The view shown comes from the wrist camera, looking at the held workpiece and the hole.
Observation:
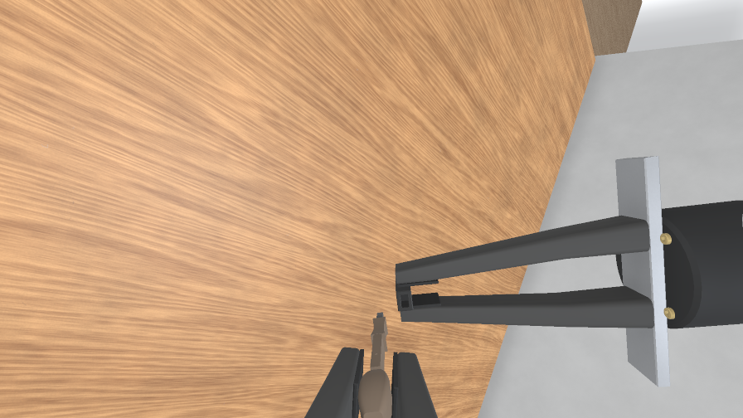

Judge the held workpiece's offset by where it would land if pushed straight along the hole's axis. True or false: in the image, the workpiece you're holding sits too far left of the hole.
True

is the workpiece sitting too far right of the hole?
no

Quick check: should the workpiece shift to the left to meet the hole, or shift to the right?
It should shift to the right.

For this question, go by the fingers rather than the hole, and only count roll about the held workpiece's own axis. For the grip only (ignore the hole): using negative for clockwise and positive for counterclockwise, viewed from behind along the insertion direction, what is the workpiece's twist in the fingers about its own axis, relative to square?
12°

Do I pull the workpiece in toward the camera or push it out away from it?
Pull it in toward the camera, 7.5 mm.

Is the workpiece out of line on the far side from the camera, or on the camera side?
On the far side from the camera, 7.5 mm.
